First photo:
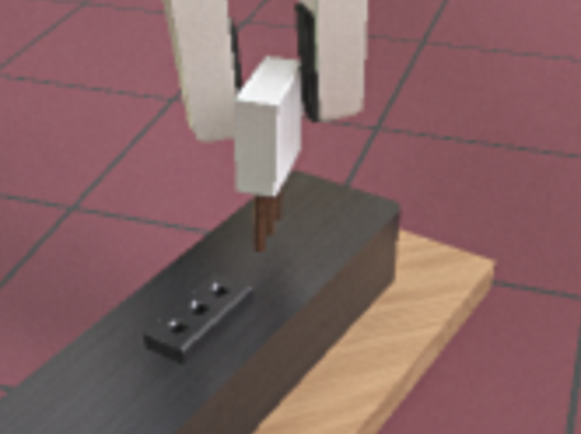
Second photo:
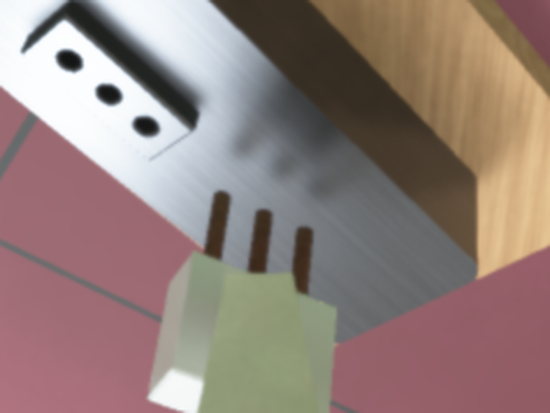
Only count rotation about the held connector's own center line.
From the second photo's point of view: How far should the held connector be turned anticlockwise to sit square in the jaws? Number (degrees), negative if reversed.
+29.2
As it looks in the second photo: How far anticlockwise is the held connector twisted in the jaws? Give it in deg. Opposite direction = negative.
-29.2
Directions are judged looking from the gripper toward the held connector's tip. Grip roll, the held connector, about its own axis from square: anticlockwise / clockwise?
clockwise
